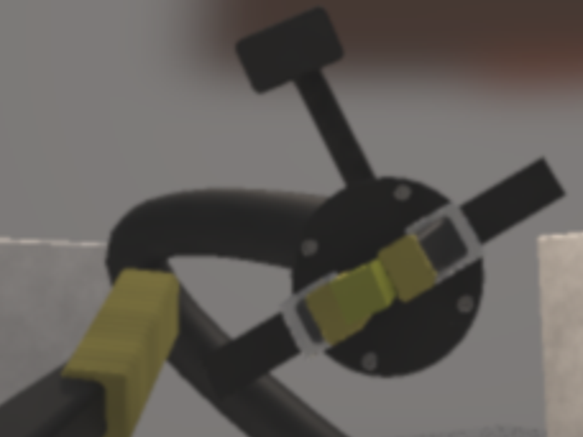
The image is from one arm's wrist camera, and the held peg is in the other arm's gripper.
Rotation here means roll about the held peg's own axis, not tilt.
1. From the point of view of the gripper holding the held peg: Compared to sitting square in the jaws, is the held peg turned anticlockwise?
yes
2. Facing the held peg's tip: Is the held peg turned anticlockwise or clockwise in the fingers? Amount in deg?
clockwise, 6 degrees
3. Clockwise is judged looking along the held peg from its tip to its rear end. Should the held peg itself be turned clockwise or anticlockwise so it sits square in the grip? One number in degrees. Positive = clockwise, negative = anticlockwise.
-6
